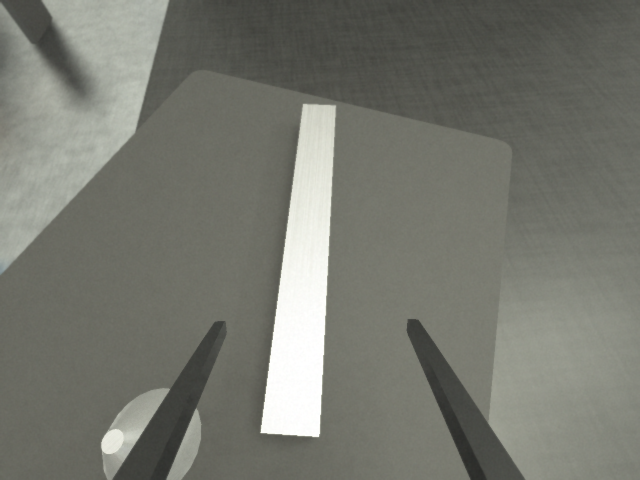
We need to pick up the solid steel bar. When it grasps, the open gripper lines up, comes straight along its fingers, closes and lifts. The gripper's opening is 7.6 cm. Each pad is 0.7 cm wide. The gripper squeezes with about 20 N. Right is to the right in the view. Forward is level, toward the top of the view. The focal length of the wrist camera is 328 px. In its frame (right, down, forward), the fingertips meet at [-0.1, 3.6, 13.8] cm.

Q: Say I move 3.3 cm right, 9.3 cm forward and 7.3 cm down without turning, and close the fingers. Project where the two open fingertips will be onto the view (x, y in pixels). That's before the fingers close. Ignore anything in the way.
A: [310, 232] and [410, 231]

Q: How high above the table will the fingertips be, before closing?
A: 1.1 cm

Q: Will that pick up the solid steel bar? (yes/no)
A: no

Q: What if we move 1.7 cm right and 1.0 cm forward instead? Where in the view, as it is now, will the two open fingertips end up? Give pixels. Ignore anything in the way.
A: [268, 304] and [442, 303]

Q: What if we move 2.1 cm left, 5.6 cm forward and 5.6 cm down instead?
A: [227, 265] and [343, 264]
